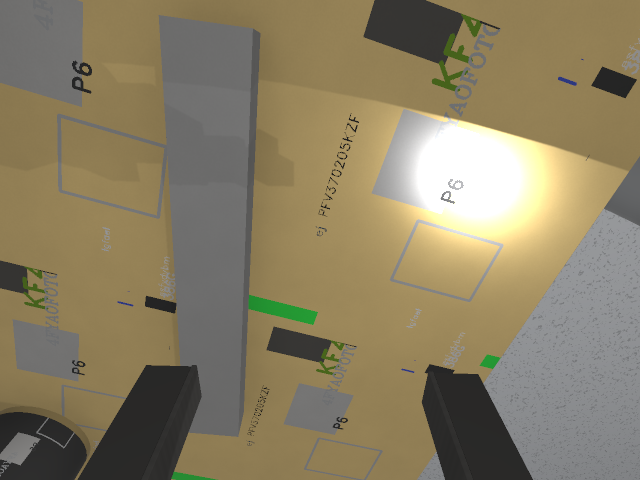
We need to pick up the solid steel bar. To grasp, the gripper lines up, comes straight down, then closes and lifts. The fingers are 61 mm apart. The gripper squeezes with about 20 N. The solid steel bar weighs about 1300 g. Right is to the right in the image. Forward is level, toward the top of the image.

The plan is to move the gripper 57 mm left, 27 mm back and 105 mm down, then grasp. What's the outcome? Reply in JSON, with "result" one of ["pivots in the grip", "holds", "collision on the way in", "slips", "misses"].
{"result": "holds"}

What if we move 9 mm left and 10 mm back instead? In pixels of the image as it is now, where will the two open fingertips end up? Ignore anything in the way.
[173, 407] and [388, 412]

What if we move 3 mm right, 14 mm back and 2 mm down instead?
[218, 409] and [426, 414]

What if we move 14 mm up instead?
[180, 428] and [440, 435]
